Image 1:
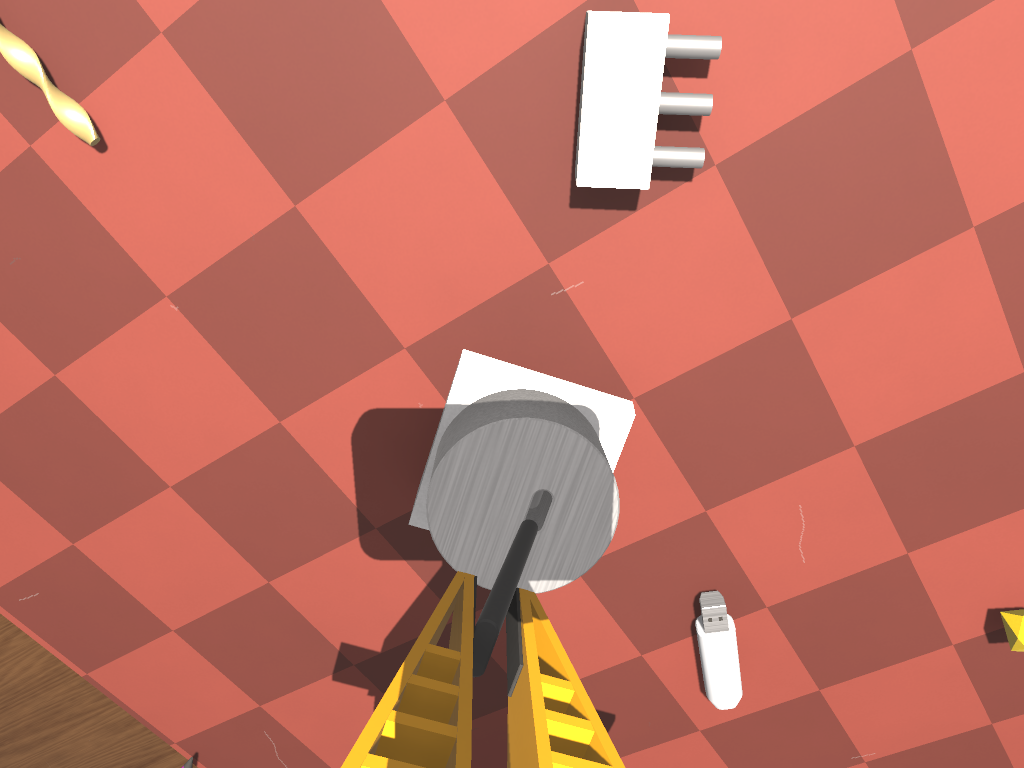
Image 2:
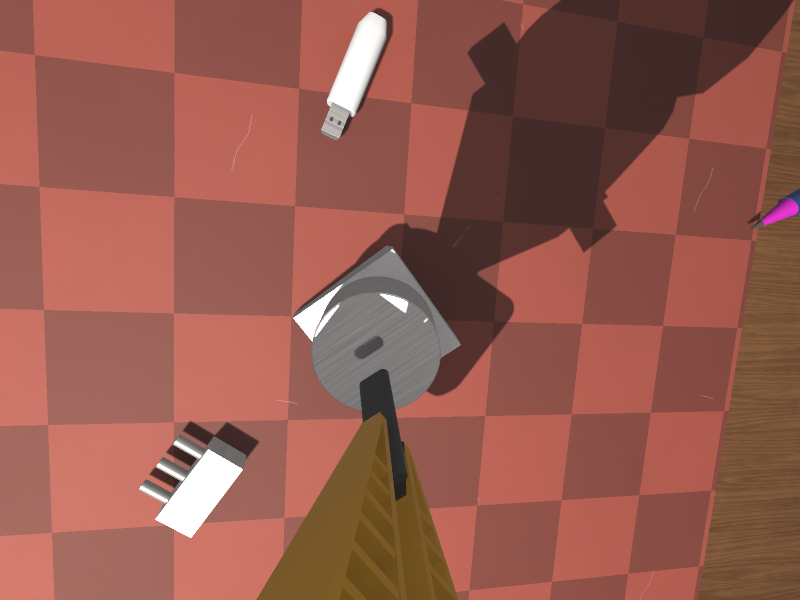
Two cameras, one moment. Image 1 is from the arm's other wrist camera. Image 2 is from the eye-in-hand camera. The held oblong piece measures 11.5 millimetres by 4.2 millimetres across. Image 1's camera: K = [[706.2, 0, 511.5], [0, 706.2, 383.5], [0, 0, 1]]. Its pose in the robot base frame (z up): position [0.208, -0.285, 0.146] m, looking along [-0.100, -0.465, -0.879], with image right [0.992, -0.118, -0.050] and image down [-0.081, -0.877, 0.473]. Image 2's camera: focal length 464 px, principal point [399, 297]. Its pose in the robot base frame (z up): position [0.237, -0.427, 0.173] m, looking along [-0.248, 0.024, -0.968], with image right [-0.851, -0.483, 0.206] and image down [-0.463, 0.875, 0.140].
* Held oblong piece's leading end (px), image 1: [524, 541]
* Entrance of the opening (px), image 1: [538, 512]
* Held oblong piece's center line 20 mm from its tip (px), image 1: [508, 580]
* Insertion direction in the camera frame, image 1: [-0.02, -0.27, 0.96]
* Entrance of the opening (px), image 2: [368, 348]
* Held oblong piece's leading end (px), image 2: [373, 378]
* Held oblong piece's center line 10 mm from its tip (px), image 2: [376, 397]
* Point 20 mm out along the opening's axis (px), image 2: [366, 370]
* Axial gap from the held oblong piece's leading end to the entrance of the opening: 18.3 mm
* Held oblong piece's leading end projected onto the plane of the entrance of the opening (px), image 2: [375, 357]
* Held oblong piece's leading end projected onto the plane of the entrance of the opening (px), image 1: [521, 506]

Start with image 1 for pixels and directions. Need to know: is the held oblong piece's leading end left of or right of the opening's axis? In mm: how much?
Left, 4.1 mm

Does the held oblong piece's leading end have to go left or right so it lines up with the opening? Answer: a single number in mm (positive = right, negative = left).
4.1

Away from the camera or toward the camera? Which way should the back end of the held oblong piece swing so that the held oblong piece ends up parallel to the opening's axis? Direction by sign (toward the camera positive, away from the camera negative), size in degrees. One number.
-6

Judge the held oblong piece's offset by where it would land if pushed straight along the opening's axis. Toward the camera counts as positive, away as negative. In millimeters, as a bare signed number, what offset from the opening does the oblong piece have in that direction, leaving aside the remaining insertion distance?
2.0

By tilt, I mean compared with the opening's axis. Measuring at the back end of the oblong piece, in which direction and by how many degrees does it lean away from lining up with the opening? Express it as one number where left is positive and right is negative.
+11°

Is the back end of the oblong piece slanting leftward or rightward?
It slants leftward.

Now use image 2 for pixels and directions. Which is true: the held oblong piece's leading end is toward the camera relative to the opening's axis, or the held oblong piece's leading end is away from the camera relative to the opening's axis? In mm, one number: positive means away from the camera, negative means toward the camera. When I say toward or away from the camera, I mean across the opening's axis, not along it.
3.6

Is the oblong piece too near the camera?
No
